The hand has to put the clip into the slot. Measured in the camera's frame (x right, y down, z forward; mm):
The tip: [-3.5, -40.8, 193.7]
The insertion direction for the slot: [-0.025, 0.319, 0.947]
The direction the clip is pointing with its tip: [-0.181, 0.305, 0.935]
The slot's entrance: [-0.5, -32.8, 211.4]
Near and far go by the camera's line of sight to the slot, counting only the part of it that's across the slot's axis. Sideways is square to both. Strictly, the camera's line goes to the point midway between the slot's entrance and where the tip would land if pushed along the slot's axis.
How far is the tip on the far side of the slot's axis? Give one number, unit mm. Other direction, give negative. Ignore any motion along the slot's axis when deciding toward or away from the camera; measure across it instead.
2
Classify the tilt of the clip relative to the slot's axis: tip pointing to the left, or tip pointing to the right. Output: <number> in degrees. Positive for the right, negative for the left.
-9
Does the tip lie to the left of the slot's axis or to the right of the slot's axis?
left
